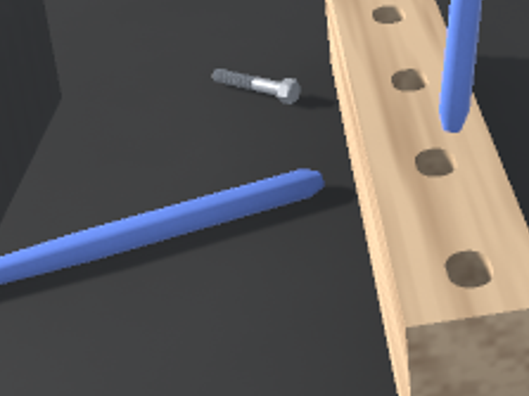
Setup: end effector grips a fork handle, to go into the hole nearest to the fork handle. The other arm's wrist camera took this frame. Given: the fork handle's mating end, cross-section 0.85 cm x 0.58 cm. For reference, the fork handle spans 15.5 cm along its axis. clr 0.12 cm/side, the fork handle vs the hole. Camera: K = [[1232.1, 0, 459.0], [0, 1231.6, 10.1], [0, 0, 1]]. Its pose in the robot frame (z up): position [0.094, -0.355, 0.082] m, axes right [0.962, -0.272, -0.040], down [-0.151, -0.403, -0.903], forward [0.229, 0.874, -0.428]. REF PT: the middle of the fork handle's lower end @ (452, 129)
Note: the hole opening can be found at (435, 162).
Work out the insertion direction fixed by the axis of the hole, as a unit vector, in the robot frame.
[0.00, 0.00, -1.00]
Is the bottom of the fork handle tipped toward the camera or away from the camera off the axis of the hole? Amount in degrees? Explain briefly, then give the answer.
If it were straight, the fork handle would be seen about 59° from end-on
It's seen about 76° from end-on
Its top leans 76 - 59 = 17° away from the camera, so its bottom points toward the camera
Final answer: 17 degrees toward
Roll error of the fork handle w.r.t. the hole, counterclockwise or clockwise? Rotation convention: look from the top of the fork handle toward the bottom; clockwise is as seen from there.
clockwise
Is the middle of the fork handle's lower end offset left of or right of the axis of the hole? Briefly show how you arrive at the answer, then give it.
Bottom at (452, 129), hole at (435, 162)
Gap along the axis ≈ 7.2 mm
Pushed straight in, it lands at (453, 159)
Its miss has a component of 18.4 px right
Scale that way ≈ 4.88 px/mm
Offset = 18.4 / 4.88 = 3.8 mm
Final answer: right
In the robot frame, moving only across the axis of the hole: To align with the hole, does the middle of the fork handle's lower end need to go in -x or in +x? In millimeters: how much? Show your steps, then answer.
Move right ≈ -3.8 mm, along [0.97, -0.23, 0.00]
Move away from the camera ≈ -0.6 mm, along [0.23, 0.97, 0.00]
x: -3.8 × 0.97 + -0.6 × 0.23 = -3.8 mm
Final answer: 3.8 mm -x
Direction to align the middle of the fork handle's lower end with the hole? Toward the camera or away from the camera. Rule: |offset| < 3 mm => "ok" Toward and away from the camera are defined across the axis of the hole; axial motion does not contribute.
ok
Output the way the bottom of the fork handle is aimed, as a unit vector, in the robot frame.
[-0.22, -0.23, -0.95]
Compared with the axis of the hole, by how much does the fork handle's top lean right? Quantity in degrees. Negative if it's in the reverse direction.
9
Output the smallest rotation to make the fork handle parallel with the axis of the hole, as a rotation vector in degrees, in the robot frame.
[14, -13, 0]
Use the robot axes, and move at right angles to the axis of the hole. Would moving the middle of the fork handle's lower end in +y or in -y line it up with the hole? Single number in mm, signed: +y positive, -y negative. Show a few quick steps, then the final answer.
Move right ≈ -3.8 mm, along [0.97, -0.23, 0.00]
Move away from the camera ≈ -0.6 mm, along [0.23, 0.97, 0.00]
y: -3.8 × -0.23 + -0.6 × 0.97 = 0.3 mm
Final answer: 0.3
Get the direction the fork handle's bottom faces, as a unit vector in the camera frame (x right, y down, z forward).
[-0.11, 0.98, 0.15]
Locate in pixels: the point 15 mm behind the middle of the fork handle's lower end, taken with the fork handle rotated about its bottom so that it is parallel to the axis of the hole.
(449, 64)
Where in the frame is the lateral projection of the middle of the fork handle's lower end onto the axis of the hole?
(433, 132)
